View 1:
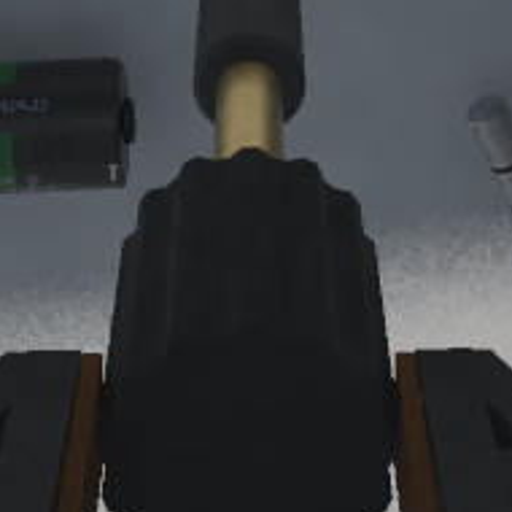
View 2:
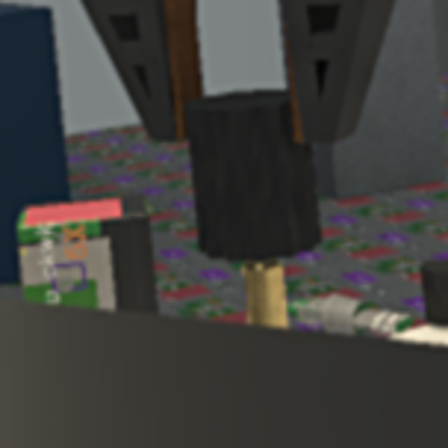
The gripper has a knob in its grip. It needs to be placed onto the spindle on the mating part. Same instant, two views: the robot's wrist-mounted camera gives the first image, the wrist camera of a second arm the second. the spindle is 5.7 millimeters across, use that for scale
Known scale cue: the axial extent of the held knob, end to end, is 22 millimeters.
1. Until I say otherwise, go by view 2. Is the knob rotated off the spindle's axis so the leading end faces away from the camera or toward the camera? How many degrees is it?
away, 0.3°
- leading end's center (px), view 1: (248, 261)
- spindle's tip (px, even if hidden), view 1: (248, 244)
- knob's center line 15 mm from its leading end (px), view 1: (248, 391)
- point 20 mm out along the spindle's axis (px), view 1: (248, 420)
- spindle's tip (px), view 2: (261, 260)
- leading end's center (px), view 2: (260, 245)
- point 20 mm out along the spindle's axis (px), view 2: (248, 124)
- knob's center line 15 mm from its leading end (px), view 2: (250, 143)
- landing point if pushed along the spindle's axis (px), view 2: (261, 260)
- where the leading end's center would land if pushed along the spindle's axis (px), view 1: (248, 245)
